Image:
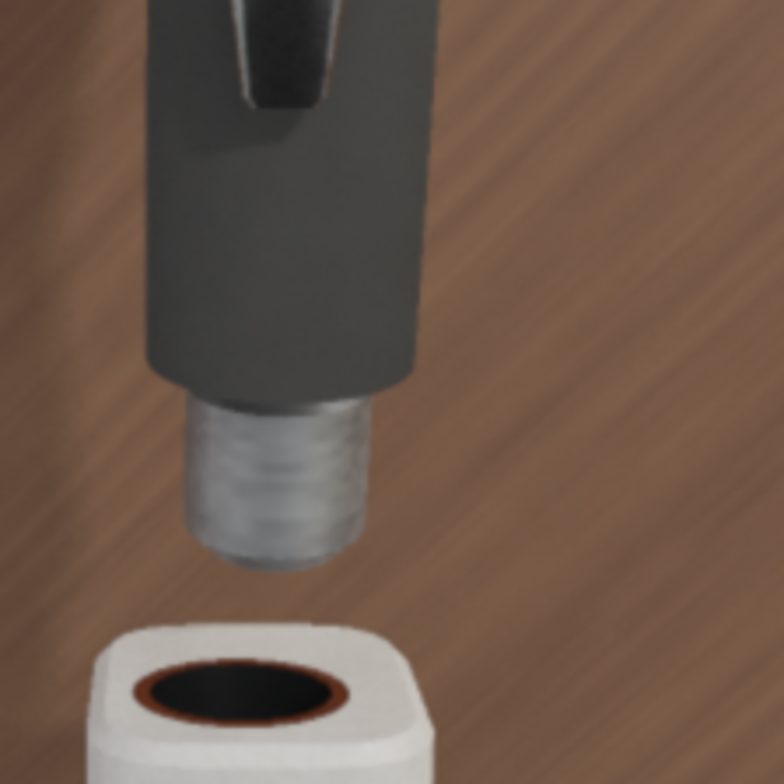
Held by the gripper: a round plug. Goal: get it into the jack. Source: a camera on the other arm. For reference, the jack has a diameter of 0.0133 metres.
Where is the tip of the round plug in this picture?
(273, 545)
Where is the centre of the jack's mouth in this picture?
(240, 691)
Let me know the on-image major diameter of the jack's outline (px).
183
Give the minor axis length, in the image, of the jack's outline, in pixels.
58
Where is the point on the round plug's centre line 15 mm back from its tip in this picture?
(280, 342)
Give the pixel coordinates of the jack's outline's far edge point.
(241, 663)
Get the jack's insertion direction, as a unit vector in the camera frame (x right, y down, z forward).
[0.00, 0.96, 0.28]
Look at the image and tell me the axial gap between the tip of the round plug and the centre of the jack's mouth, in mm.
11
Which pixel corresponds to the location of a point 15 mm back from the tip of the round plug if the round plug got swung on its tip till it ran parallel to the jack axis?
(276, 333)
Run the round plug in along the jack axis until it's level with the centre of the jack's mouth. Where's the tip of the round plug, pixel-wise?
(270, 692)
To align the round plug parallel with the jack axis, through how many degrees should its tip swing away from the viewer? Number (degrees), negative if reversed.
-11
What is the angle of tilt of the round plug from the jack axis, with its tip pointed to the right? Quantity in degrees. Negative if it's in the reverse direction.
-1
